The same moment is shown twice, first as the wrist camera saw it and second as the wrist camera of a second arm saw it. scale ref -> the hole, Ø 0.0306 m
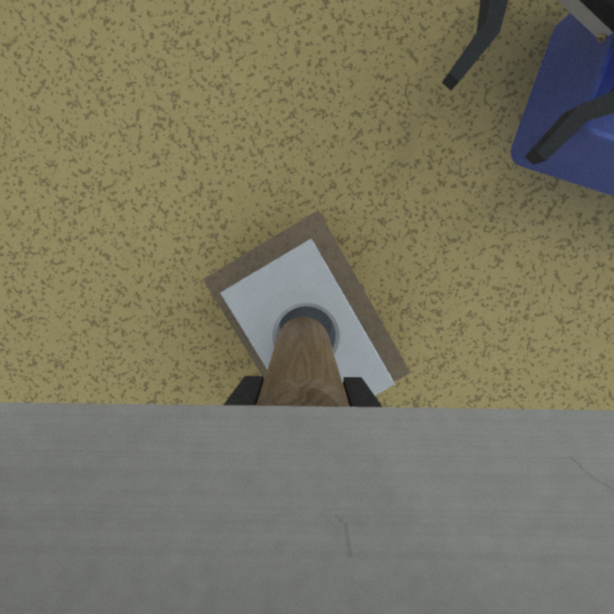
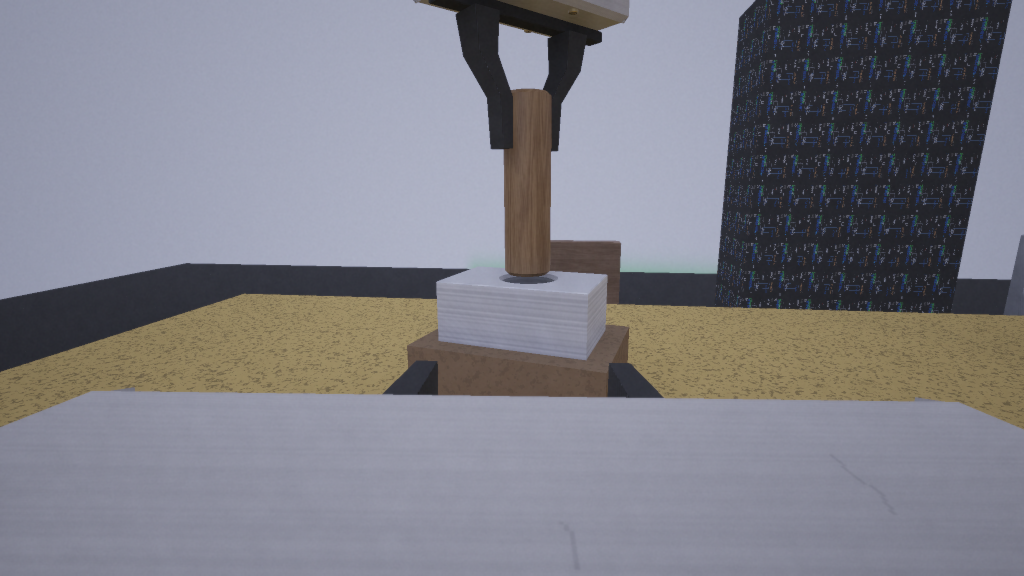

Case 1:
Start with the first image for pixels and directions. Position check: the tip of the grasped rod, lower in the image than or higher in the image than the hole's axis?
lower
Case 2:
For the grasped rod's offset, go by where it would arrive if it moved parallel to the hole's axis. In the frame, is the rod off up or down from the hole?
down
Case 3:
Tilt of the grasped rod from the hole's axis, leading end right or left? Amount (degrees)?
0°
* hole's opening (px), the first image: (306, 336)
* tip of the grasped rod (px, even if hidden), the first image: (303, 342)
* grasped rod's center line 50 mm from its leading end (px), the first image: (303, 371)
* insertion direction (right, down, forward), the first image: [0.01, -0.14, 0.99]
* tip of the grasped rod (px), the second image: (527, 273)
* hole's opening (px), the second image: (528, 277)
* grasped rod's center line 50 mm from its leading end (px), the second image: (527, 186)
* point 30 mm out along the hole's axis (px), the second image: (528, 226)
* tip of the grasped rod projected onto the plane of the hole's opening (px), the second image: (527, 276)
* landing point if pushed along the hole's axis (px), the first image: (303, 341)
